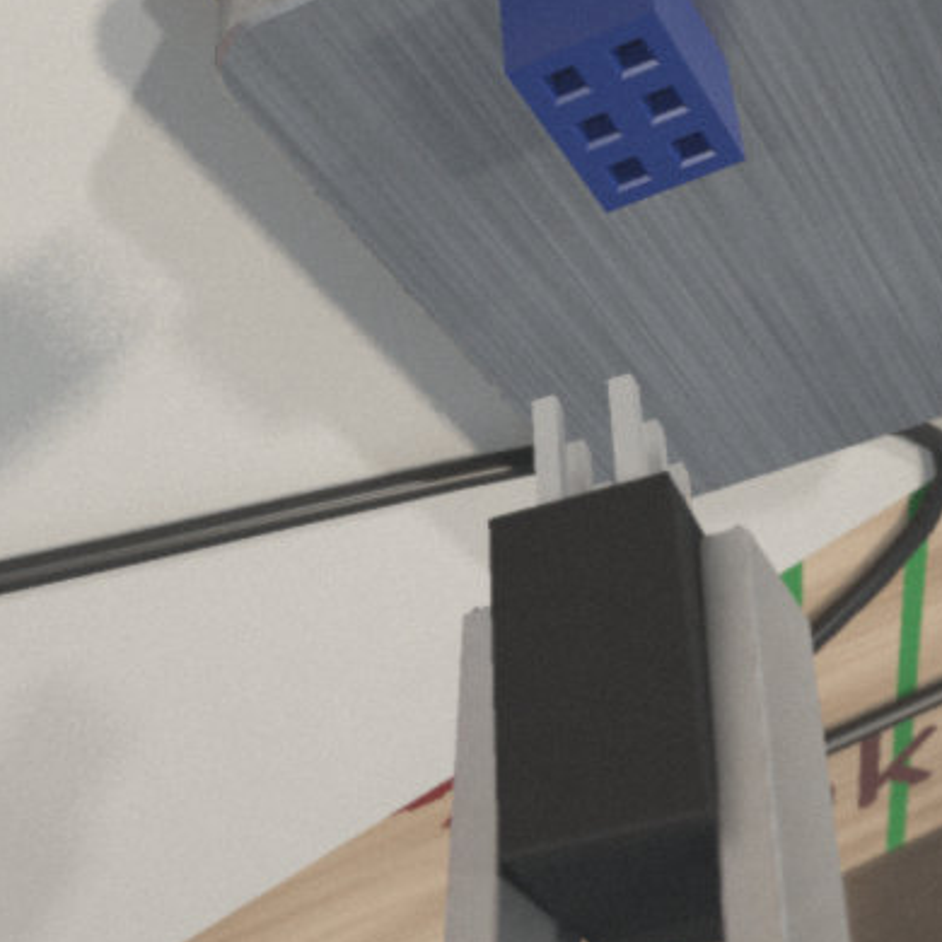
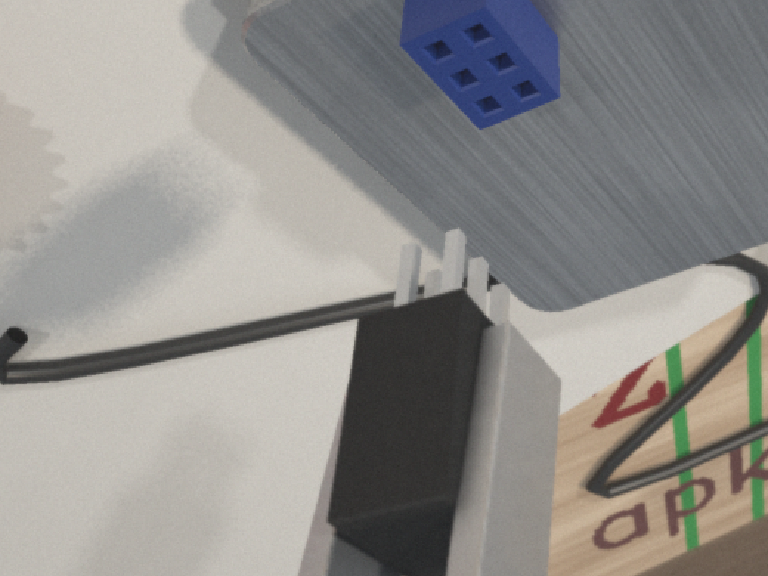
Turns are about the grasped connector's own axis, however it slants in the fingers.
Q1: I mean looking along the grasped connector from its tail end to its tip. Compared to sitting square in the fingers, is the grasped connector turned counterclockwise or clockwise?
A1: clockwise
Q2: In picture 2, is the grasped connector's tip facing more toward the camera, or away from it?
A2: away
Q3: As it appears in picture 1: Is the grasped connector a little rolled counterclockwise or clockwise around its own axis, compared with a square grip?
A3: clockwise
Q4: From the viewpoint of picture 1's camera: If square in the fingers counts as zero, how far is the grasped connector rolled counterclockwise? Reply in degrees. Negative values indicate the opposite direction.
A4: -5
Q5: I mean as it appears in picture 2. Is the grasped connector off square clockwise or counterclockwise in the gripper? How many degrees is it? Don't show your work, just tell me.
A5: clockwise, 5 deg
